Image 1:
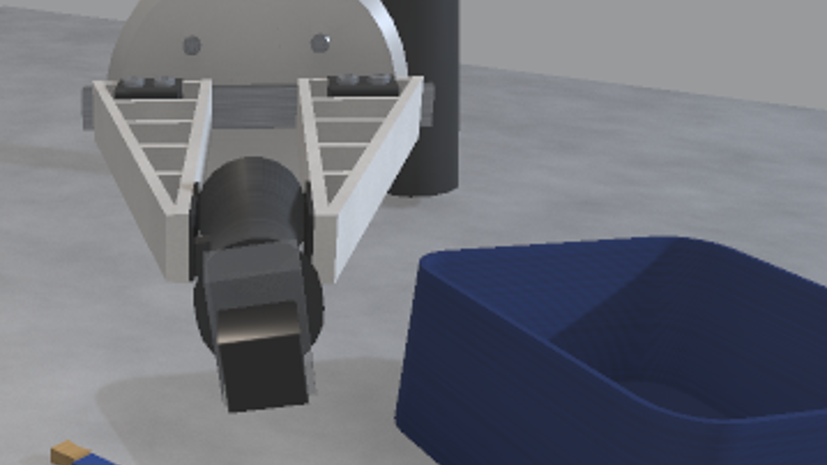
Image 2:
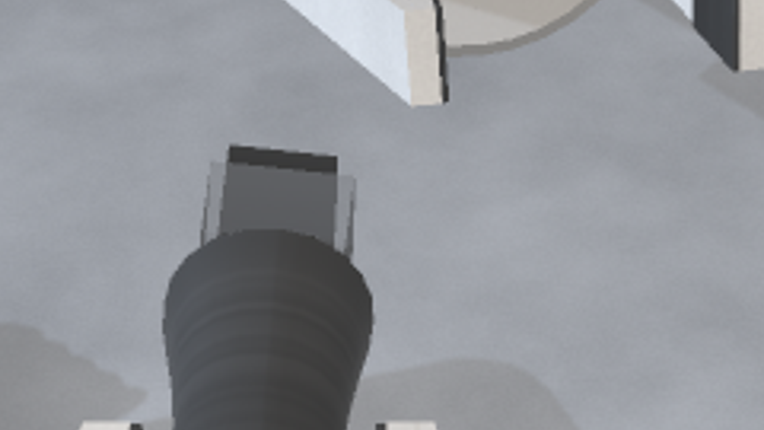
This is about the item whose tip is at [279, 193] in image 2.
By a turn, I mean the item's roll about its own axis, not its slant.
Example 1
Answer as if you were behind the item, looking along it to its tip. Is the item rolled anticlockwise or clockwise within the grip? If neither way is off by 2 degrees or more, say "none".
clockwise

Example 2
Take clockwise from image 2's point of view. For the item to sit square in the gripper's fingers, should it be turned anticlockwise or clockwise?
anticlockwise

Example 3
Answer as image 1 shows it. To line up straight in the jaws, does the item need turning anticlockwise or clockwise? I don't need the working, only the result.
clockwise

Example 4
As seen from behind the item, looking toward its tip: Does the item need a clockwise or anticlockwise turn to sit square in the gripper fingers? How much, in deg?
9 degrees anticlockwise
